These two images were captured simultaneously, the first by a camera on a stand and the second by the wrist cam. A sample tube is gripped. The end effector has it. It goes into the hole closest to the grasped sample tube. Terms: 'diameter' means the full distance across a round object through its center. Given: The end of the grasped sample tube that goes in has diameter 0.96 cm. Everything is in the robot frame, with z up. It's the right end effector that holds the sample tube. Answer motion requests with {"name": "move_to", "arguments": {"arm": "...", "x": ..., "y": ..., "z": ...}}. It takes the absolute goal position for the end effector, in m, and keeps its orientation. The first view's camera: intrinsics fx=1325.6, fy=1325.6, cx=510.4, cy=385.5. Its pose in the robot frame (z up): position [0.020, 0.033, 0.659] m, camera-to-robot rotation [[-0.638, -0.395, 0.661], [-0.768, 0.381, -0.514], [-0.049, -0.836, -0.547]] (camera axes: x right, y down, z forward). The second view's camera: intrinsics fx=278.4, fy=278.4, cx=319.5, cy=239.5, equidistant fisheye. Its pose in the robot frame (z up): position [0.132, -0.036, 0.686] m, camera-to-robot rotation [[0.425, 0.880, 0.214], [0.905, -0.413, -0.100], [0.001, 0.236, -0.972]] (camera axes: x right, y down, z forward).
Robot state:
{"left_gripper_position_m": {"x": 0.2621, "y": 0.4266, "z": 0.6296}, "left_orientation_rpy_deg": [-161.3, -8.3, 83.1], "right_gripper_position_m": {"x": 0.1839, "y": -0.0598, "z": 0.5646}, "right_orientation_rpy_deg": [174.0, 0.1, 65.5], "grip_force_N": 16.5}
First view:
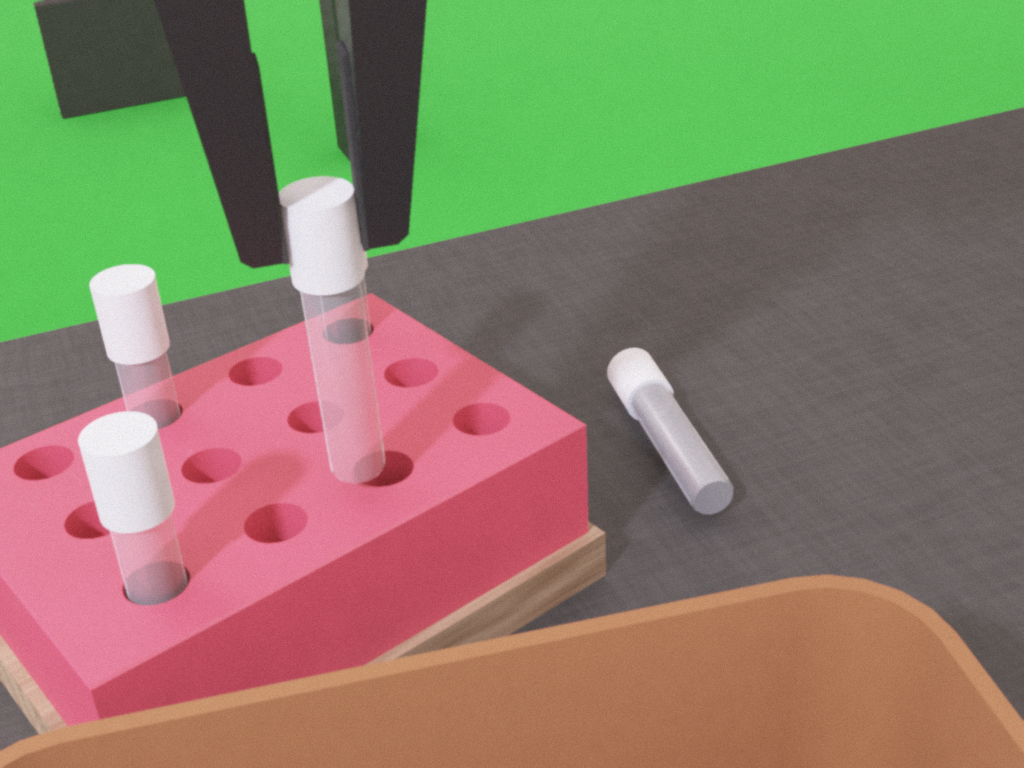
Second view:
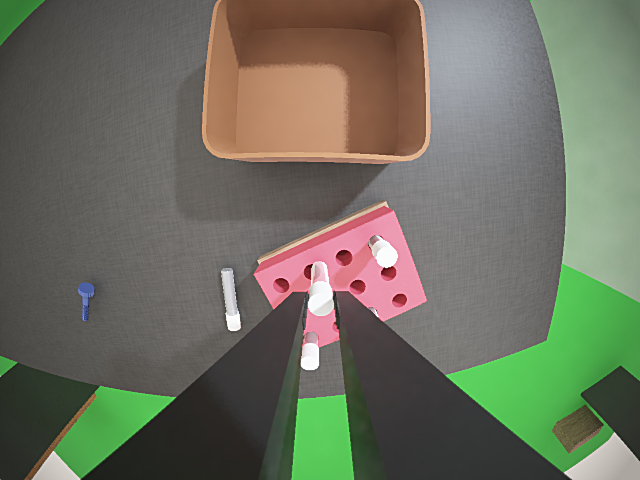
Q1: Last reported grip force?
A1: 16.5 N

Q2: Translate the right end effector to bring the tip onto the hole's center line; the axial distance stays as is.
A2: {"name": "move_to", "arguments": {"arm": "right", "x": 0.1858, "y": -0.0660, "z": 0.5646}}
